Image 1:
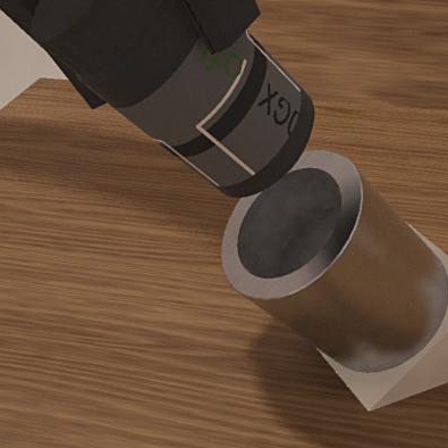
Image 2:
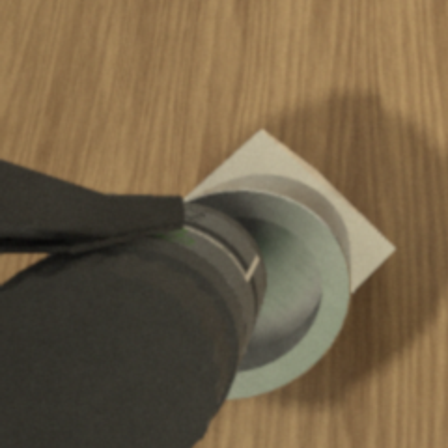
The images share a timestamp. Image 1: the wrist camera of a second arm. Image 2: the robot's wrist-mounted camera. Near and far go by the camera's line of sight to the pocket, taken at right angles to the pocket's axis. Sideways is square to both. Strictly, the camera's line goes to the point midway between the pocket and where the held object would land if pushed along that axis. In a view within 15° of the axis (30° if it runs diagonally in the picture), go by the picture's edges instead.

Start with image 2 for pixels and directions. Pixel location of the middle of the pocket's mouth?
(237, 294)
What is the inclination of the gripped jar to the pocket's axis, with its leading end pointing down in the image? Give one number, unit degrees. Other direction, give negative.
-2.1
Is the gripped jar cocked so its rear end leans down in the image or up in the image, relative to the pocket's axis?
down
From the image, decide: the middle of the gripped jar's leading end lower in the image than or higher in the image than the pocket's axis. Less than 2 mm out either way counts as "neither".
higher
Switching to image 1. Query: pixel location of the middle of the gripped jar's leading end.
(265, 145)
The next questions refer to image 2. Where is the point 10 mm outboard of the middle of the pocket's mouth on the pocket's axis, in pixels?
(231, 303)
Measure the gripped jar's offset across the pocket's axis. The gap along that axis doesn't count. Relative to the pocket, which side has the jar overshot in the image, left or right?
Left
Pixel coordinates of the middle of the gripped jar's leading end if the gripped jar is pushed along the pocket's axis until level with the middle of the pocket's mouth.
(194, 265)
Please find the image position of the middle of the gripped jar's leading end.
(173, 284)
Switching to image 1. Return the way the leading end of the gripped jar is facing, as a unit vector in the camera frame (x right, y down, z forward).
[0.63, 0.41, 0.66]
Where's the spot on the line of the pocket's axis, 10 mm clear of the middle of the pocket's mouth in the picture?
(267, 205)
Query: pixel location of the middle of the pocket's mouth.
(286, 221)
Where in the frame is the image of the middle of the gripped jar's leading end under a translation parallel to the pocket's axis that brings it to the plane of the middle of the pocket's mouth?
(312, 191)
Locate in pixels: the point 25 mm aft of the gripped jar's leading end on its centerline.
(206, 92)
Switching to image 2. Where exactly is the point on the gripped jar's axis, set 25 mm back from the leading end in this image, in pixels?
(147, 314)
